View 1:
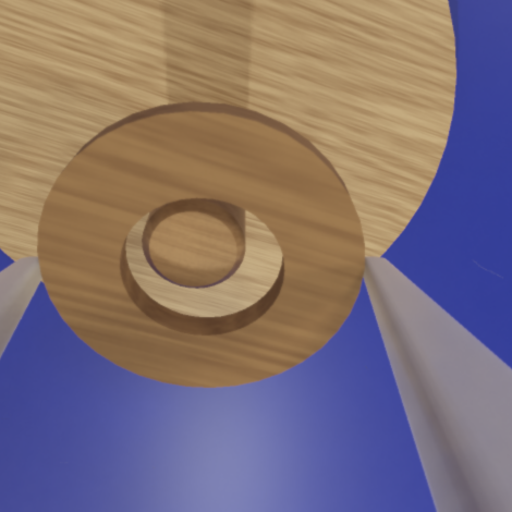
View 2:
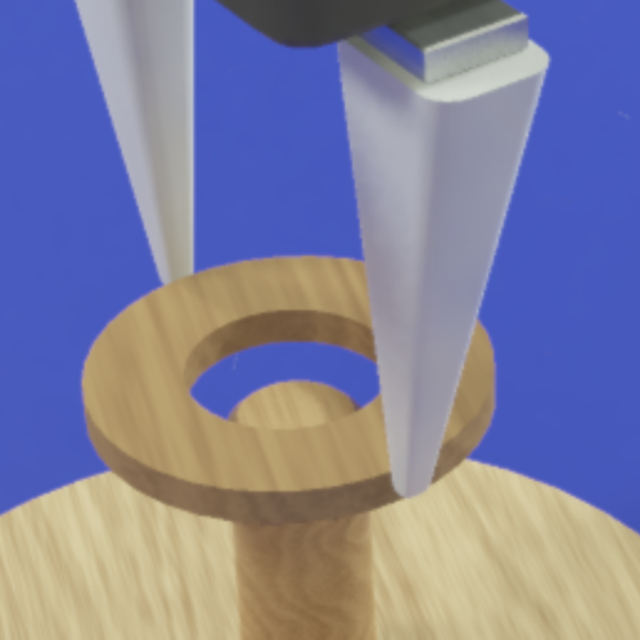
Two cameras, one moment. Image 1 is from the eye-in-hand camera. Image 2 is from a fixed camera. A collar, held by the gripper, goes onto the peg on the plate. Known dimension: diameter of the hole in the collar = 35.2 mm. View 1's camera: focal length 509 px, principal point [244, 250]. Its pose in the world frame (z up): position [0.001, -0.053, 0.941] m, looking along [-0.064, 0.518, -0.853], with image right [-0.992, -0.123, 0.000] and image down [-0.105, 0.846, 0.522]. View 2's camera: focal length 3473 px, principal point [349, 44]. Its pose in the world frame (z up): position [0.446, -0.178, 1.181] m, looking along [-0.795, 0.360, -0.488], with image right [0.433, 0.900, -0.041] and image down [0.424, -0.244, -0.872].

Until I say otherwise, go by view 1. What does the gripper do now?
It's lined up and straight, so push it straight on.
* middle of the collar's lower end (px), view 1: [204, 255]
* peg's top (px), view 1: [193, 250]
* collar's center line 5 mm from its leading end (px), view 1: [202, 268]
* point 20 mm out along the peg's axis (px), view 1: [184, 305]
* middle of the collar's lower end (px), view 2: [290, 400]
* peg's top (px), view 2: [295, 414]
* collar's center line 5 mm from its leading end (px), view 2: [288, 376]
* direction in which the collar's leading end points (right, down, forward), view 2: [0.04, 0.87, 0.49]
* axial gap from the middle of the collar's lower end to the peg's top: 1.1 mm
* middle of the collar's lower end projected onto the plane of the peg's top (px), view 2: [290, 406]
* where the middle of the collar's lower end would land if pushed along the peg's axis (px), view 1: [204, 253]

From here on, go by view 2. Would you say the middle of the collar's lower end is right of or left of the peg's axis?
left

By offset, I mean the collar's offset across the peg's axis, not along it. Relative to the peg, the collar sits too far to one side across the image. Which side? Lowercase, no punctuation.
left
